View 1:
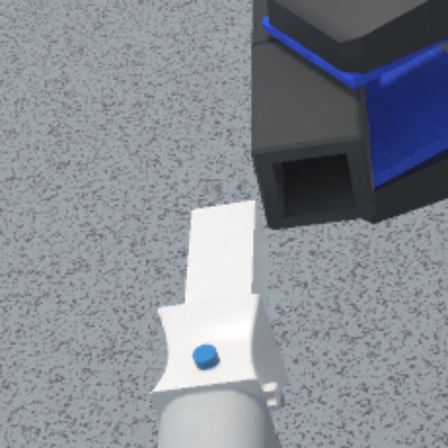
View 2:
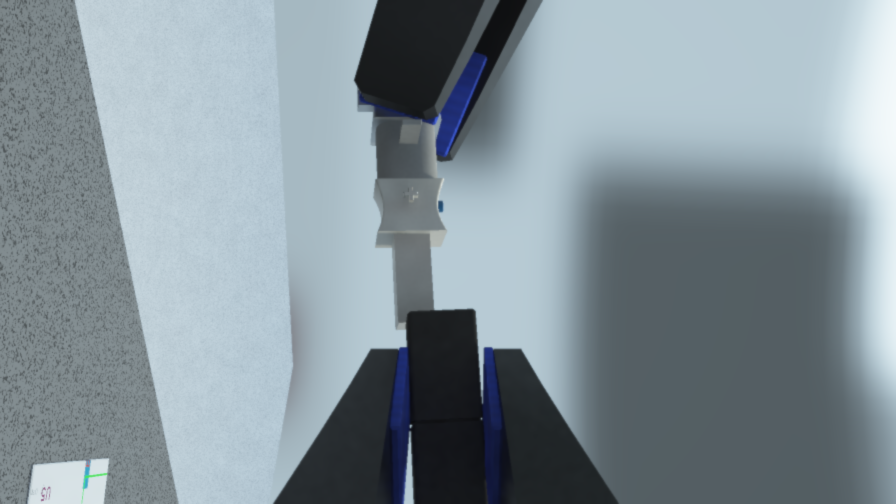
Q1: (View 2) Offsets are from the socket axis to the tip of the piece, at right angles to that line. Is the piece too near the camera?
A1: No
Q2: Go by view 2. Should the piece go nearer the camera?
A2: Yes
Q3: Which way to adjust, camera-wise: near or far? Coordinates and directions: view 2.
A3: Near.
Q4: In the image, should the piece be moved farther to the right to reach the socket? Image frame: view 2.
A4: Yes
